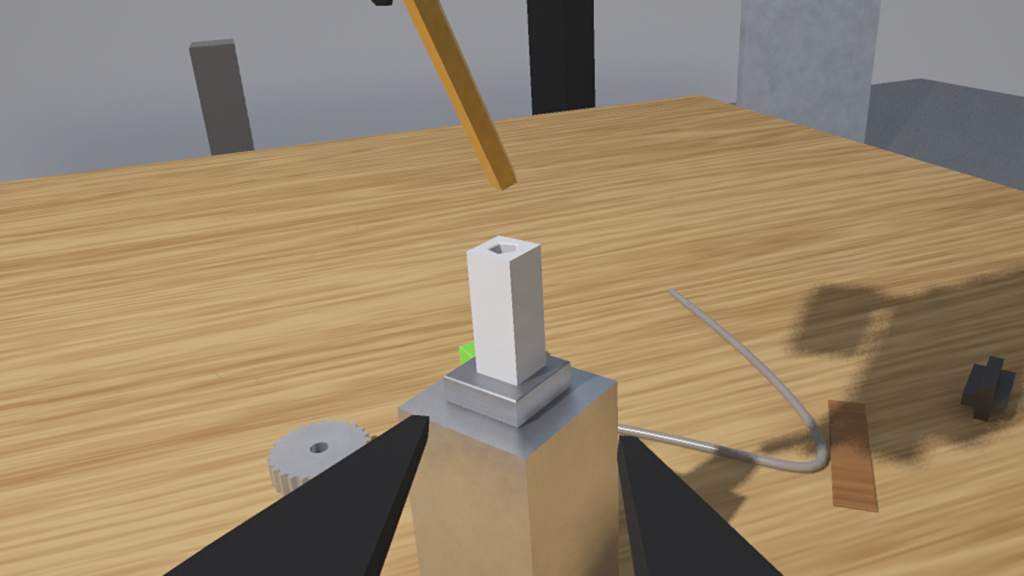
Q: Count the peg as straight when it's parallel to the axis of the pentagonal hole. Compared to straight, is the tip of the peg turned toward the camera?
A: No
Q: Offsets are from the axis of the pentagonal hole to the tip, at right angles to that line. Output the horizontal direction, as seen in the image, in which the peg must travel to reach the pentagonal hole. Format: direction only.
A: left
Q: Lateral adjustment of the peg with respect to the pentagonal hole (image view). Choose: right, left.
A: Left
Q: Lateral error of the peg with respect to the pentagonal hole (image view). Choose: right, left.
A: Right
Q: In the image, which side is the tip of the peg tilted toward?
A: Right
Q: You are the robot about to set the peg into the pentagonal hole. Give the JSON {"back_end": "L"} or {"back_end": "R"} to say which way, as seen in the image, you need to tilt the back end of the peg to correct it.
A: {"back_end": "R"}
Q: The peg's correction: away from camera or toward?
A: Away from the camera.
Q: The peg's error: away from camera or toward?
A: Toward the camera.
